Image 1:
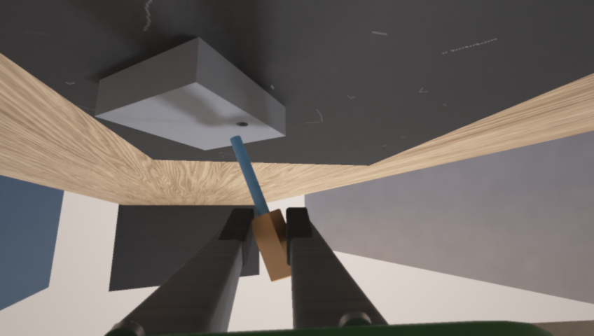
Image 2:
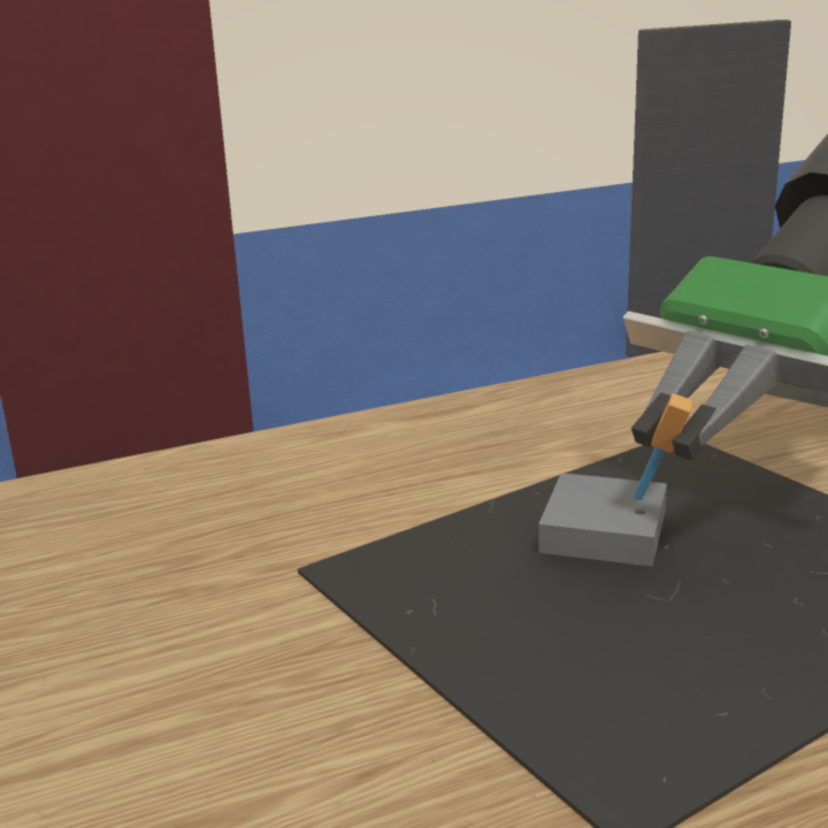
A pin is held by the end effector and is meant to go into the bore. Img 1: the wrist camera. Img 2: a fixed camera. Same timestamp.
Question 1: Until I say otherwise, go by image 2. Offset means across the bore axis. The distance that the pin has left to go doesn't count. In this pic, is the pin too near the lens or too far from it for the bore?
Too far

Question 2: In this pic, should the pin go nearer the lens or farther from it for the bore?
Nearer

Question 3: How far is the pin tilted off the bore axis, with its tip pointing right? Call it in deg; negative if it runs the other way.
-17

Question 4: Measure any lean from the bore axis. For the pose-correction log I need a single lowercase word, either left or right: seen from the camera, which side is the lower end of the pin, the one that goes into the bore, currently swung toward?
left

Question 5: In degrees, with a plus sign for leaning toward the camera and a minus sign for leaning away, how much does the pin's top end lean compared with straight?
+13°
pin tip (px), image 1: (235, 138)
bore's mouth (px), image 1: (242, 124)
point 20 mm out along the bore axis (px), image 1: (241, 166)
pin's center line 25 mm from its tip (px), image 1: (255, 189)
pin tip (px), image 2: (638, 496)
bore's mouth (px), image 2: (640, 512)
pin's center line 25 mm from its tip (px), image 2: (654, 460)
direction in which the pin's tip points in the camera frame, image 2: [-0.20, 0.76, 0.62]
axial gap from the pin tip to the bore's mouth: 7 mm
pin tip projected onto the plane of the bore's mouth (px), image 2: (637, 509)
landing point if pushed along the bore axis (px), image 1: (235, 123)
